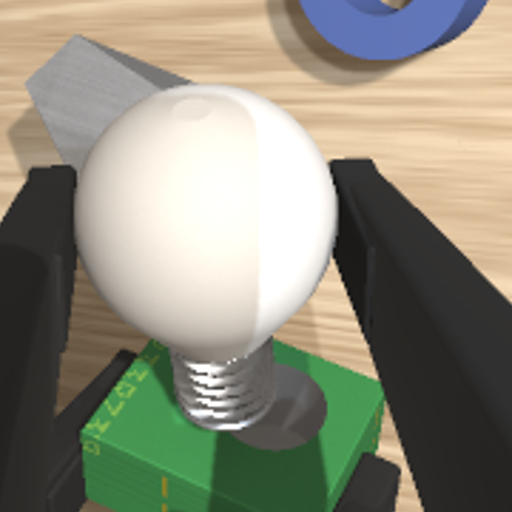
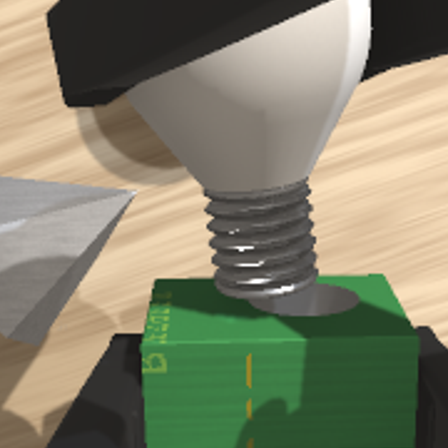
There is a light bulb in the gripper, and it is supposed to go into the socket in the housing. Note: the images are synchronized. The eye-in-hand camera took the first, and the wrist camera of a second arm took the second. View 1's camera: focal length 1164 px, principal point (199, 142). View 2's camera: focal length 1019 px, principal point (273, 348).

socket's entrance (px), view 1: (272, 404)
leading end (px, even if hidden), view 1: (226, 393)
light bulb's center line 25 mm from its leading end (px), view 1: (213, 285)
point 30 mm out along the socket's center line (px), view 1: (281, 277)
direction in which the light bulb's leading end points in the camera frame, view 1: [0.09, 0.79, 0.61]
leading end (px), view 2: (267, 282)
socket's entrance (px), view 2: (304, 298)
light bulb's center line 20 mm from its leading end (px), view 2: (253, 158)
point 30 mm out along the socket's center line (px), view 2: (304, 113)
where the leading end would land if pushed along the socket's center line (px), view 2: (267, 307)
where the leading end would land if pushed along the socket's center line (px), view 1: (226, 410)

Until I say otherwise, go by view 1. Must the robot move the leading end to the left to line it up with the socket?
no

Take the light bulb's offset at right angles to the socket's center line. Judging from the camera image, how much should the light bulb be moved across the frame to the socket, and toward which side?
7.7 mm toward the right

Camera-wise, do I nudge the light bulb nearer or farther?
farther

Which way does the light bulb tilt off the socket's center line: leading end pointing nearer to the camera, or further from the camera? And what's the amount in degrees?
0°

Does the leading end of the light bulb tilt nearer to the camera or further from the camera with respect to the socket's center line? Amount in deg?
0°

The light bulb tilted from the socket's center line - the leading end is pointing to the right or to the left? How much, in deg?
6° right

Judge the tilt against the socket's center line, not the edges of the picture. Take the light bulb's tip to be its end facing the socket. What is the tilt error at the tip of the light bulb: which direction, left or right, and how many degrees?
Right, 6°
